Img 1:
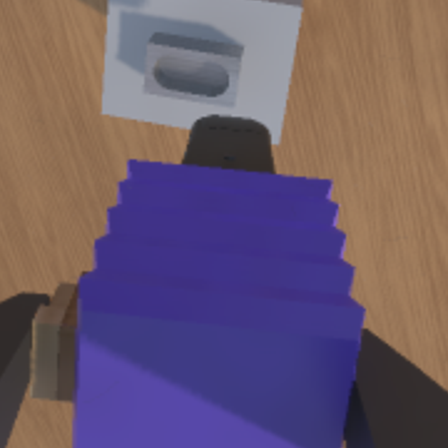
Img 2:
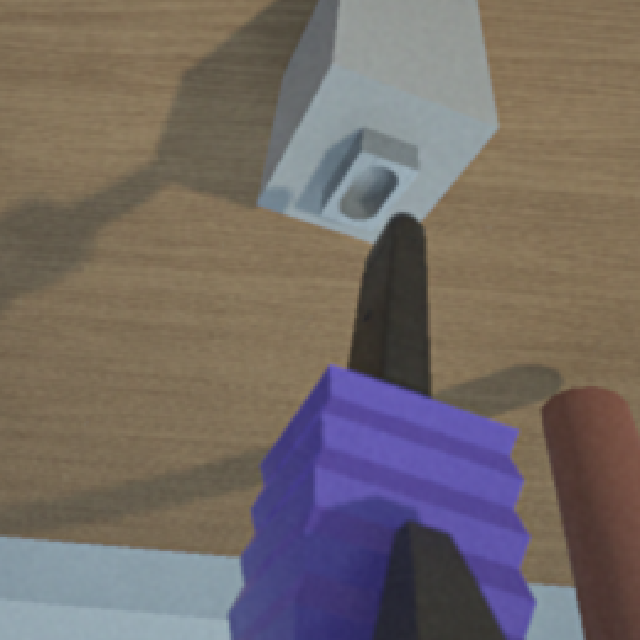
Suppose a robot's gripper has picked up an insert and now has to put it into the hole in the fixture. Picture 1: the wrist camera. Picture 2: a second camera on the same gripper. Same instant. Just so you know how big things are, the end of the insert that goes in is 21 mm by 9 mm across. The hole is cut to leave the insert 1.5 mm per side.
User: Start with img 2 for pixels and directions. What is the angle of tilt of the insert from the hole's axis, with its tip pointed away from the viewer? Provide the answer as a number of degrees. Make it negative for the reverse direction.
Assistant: 6.4
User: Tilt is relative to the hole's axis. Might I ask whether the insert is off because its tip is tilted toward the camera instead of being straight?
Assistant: No
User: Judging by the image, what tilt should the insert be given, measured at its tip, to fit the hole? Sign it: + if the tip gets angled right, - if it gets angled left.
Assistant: -3.2°
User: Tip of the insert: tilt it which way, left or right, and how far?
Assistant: 3.2° to the left
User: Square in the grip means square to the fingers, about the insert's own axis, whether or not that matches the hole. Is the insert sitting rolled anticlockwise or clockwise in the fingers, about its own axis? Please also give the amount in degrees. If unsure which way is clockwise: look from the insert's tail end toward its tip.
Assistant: 0.0°
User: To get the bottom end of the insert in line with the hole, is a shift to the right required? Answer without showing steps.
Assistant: No
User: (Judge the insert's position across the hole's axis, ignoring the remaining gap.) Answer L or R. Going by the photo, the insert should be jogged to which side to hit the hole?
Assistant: L
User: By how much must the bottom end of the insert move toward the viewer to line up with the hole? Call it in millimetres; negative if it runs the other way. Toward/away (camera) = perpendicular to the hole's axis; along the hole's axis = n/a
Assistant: -13.9
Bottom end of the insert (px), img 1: (231, 128)
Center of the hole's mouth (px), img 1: (191, 76)
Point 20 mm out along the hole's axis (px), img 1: (177, 106)
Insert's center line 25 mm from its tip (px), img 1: (227, 175)
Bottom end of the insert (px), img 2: (395, 234)
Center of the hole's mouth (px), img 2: (367, 194)
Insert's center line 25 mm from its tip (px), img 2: (388, 319)
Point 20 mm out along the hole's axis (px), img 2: (365, 251)
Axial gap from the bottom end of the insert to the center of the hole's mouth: 25.3 mm
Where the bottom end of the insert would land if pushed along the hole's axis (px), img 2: (395, 159)
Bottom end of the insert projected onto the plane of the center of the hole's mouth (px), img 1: (241, 86)
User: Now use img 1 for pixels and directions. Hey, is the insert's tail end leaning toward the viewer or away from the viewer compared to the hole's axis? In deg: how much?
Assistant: 6.3° toward
